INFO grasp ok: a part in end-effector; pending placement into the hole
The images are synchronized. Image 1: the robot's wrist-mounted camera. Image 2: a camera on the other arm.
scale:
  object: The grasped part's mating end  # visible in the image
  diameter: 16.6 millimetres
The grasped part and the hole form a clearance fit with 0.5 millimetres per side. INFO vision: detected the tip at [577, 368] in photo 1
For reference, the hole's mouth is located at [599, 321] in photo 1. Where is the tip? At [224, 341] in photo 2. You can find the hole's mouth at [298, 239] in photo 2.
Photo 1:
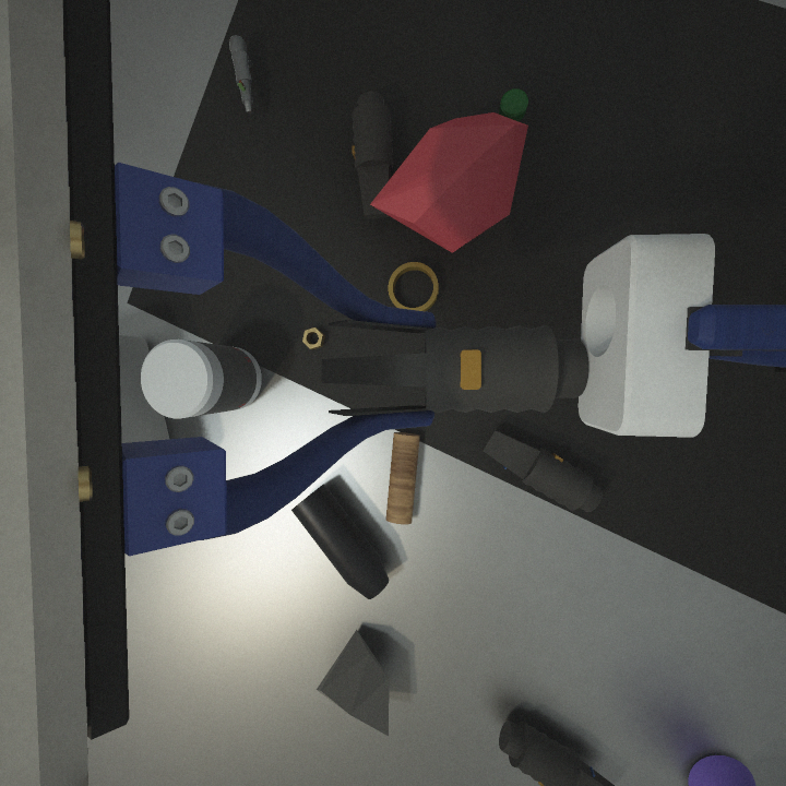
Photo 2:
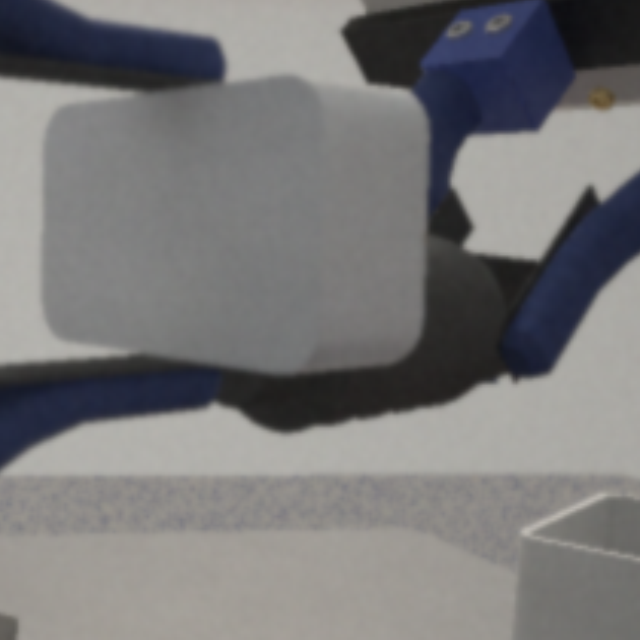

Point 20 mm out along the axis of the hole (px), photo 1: [517, 321]
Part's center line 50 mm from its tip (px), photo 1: [400, 370]
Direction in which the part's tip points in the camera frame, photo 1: [1.00, -0.01, -0.07]
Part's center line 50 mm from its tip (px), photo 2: [464, 316]
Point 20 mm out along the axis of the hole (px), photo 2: [410, 239]
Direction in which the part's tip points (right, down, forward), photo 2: [-0.79, 0.06, -0.61]
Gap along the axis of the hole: 0 mm
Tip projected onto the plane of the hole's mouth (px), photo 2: [222, 341]
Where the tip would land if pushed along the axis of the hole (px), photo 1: [578, 368]
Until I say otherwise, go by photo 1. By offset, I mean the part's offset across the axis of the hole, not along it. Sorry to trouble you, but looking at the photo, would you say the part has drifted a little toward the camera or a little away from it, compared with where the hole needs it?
away
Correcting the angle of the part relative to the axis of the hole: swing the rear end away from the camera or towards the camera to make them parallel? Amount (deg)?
Away, 1 degree
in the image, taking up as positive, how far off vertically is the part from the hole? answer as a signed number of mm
-12 mm
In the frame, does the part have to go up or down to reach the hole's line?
It has to go up in the frame.
